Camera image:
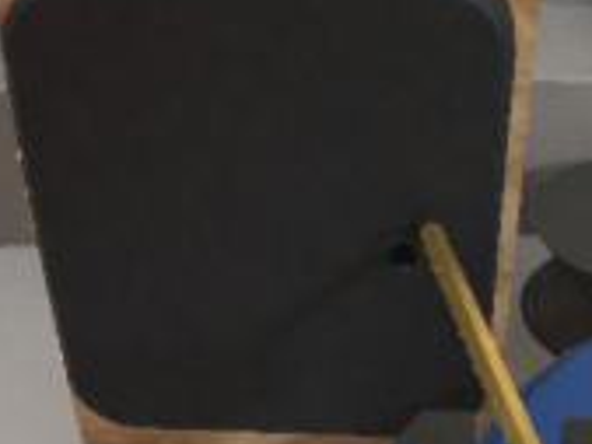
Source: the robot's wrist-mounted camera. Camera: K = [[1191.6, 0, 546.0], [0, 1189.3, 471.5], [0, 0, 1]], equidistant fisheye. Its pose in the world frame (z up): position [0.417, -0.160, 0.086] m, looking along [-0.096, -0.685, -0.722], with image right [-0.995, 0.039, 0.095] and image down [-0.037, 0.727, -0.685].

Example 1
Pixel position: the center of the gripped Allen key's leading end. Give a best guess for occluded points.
(430, 231)

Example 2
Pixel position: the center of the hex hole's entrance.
(402, 256)

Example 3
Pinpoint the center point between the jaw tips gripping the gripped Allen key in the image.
(519, 428)

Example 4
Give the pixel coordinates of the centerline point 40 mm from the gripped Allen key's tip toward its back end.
(514, 425)

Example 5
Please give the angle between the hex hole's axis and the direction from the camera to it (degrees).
36 deg

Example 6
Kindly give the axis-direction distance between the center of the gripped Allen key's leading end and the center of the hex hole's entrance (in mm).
1.1 mm

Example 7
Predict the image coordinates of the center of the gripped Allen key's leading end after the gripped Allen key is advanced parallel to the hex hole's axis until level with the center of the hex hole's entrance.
(430, 226)

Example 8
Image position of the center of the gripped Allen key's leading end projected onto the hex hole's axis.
(402, 261)

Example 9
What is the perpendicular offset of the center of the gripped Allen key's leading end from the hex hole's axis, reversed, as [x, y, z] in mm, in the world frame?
[3.4, 0.0, -4.8]

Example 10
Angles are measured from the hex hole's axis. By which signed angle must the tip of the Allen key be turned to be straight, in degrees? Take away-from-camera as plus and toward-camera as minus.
-8°

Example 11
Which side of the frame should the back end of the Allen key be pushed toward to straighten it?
Left

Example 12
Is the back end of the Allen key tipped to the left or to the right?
right

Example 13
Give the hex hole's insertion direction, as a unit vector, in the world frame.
[0.00, -1.00, 0.00]

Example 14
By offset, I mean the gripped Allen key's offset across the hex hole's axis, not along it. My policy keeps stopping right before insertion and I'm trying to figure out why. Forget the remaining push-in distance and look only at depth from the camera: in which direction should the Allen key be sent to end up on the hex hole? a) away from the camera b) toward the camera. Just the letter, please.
a

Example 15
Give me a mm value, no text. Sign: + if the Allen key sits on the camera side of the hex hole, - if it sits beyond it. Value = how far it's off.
5.0

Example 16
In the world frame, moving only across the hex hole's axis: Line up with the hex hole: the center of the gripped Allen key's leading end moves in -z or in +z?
-z

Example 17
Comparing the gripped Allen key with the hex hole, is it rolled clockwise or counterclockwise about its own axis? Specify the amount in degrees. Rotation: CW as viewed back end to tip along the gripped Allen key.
Can't tell exactly from this view: probably between 26 deg clockwise and 16 deg counterclockwise. A closer look or another angle would help.

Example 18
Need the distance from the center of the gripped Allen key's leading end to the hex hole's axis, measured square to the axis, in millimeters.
5.9 mm
